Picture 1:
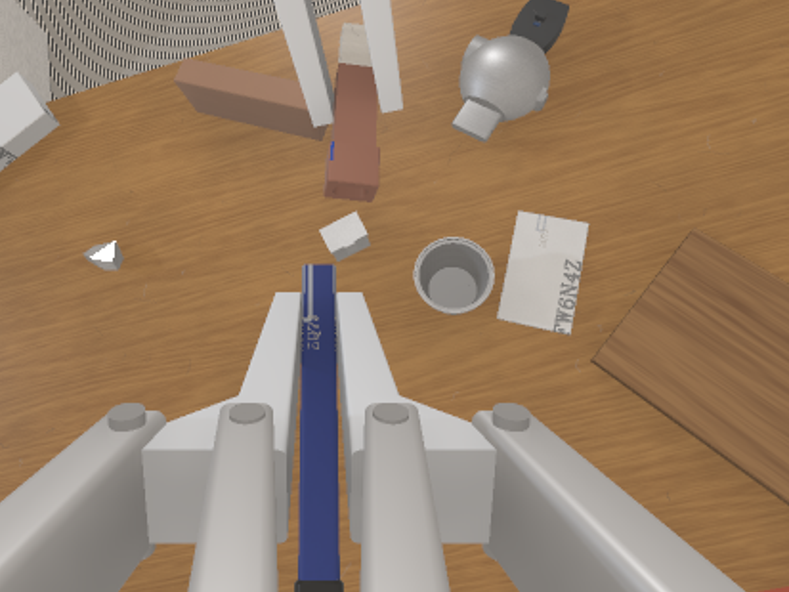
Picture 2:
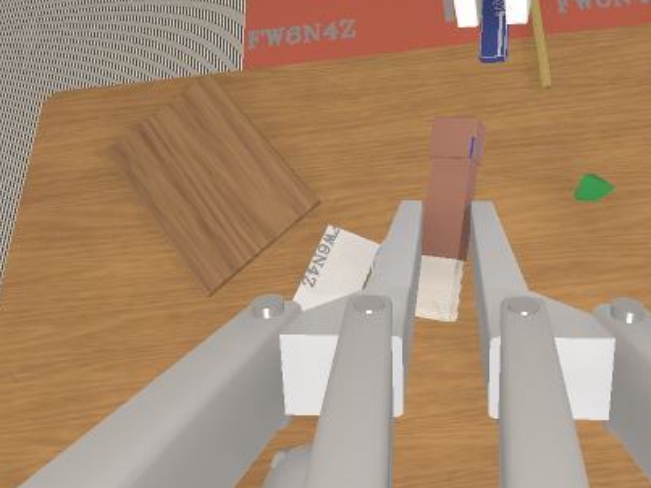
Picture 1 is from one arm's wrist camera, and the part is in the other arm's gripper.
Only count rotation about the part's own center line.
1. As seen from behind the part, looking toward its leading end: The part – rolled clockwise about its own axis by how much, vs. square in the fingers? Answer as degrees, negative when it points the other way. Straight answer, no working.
-20
